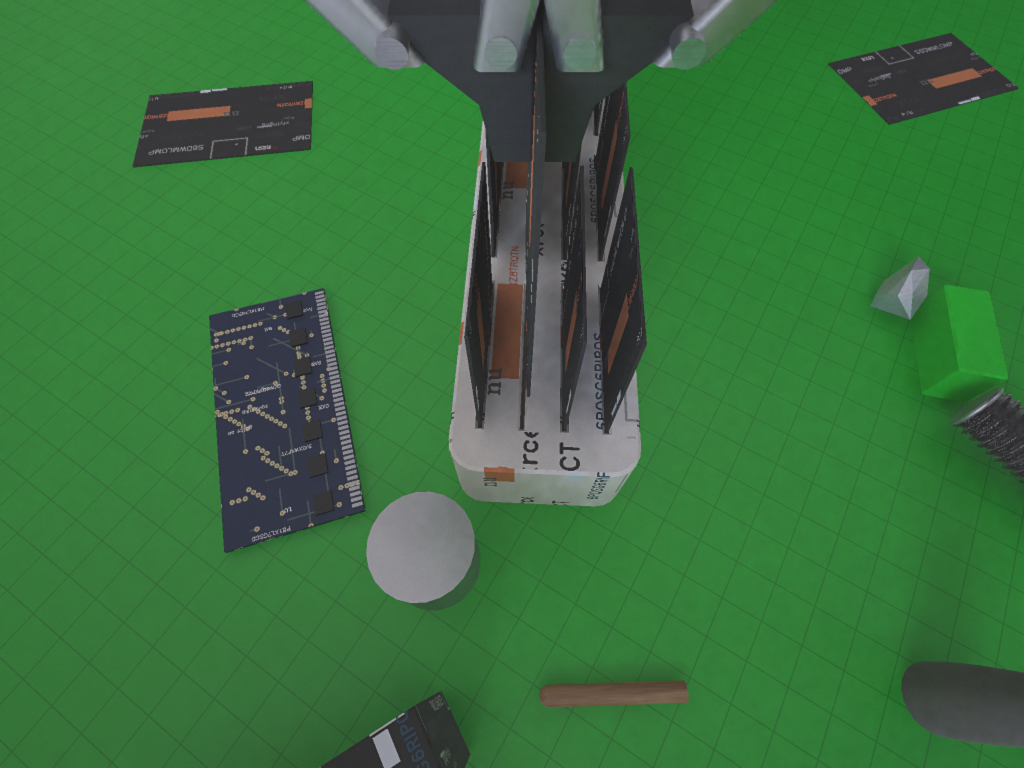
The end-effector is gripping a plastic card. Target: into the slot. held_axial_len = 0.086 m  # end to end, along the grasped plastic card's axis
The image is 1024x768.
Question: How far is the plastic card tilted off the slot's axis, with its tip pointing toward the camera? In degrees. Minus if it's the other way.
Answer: -2.7
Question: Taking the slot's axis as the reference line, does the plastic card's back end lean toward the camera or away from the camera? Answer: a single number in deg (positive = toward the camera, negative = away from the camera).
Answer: 2.7
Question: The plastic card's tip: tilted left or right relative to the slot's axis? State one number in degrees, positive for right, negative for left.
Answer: 0.2
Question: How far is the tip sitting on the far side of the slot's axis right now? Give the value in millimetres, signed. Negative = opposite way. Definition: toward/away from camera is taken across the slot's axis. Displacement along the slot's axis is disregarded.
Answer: 1.1
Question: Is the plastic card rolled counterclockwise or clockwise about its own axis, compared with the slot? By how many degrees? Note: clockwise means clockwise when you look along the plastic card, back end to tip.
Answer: Counterclockwise, 2.5°
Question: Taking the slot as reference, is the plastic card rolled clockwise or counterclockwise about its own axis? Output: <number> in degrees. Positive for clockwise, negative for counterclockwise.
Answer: -2.5
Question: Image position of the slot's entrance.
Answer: (525, 350)
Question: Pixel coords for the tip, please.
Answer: (527, 311)
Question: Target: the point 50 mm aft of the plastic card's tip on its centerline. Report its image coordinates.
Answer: (532, 184)
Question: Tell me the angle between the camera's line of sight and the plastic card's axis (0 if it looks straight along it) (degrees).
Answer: 31.5°
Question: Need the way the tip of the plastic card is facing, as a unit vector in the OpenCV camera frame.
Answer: [0.00, 0.41, 0.91]
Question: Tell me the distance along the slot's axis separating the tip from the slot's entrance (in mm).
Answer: 20.8 mm
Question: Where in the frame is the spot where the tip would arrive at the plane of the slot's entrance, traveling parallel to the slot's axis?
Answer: (526, 347)
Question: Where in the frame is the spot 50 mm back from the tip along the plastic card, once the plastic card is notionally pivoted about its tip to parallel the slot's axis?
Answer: (533, 175)
